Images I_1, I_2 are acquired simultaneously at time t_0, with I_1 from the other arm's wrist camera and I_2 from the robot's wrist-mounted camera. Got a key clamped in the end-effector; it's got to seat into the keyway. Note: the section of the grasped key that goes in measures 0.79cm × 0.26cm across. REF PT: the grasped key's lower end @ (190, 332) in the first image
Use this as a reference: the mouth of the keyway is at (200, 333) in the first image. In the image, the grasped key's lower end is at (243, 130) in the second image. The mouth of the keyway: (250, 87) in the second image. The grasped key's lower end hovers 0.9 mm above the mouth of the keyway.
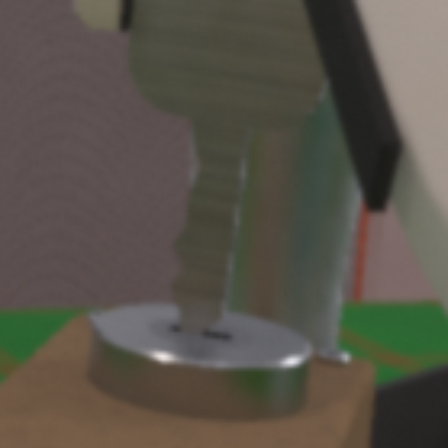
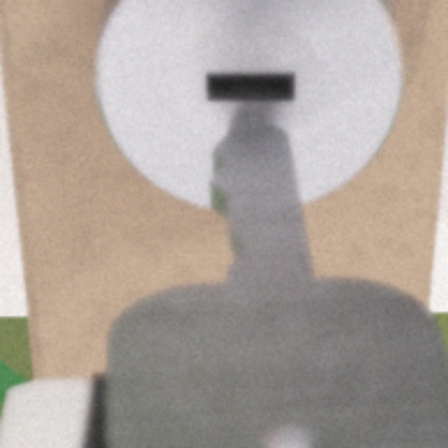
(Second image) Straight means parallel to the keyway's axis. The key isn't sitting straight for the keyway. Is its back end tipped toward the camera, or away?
Toward
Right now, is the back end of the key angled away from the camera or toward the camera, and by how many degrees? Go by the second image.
Toward the camera, 2 degrees
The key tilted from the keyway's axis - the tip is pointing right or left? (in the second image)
Left
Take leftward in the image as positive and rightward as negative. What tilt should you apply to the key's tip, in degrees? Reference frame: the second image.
-3°
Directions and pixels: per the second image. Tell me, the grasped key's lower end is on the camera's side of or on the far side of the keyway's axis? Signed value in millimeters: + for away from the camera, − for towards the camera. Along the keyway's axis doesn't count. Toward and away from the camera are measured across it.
4.0
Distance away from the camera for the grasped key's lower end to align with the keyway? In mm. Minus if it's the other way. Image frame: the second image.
-4.0
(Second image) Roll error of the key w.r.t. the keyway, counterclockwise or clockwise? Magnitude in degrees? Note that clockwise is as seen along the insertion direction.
Counterclockwise, 1°
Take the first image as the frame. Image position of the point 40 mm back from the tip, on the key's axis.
(231, 30)
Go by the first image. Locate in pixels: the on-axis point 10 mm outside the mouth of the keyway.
(207, 258)
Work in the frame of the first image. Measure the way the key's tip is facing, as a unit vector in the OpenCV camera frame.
[-0.12, 0.99, 0.05]
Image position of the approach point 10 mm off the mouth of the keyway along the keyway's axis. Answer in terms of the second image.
(253, 143)
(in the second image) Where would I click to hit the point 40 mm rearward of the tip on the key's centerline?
(279, 390)
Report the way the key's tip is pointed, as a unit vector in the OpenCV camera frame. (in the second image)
[-0.10, -0.61, 0.79]
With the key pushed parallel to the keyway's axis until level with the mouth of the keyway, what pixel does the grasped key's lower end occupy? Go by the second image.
(243, 125)
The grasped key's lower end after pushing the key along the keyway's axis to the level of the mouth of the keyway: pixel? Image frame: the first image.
(190, 339)
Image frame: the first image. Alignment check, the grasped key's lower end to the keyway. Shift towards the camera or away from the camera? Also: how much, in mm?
Away, 3.9 mm
